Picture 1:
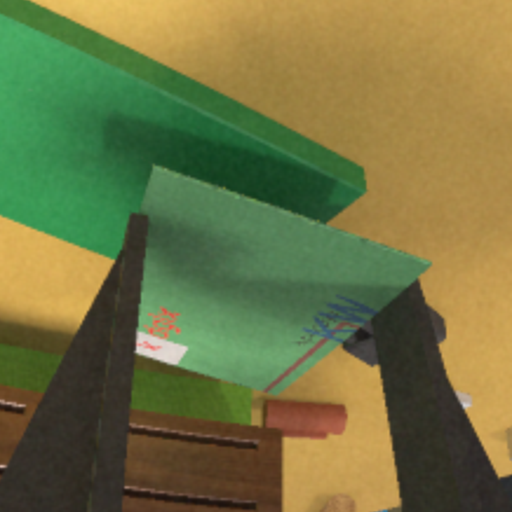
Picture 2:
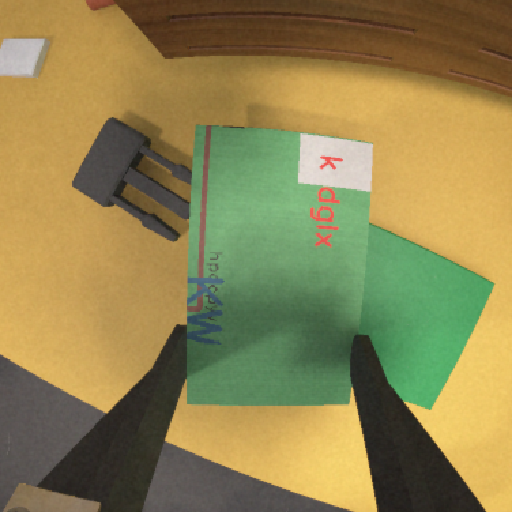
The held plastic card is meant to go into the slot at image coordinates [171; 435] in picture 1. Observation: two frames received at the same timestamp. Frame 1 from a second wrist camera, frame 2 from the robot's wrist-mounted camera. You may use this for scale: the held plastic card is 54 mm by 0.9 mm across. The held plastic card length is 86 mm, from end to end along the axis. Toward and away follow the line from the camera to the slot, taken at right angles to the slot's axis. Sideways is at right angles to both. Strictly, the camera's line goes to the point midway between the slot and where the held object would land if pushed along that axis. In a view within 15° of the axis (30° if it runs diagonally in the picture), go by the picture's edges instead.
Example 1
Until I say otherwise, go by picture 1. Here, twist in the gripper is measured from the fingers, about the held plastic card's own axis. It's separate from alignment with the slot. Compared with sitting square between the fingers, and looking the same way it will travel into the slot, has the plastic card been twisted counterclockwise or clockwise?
clockwise
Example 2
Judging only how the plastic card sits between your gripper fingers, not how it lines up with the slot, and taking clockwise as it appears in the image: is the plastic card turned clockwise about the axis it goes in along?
Yes
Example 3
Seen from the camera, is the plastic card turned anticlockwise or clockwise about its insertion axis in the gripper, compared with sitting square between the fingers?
Clockwise
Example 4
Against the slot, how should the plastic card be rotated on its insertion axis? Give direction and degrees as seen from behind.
Anticlockwise 9°
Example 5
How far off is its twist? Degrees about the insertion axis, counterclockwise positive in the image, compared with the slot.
-9
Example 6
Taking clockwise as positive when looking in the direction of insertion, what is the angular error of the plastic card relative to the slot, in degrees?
9°
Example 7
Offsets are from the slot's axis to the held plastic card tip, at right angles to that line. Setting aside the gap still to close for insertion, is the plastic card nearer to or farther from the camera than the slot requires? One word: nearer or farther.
farther
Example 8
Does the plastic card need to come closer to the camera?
Yes.
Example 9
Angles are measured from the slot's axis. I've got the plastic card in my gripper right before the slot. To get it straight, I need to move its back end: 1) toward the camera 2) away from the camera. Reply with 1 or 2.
2
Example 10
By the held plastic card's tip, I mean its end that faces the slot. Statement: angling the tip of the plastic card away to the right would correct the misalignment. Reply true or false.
true
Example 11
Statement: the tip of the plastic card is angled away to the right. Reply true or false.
false
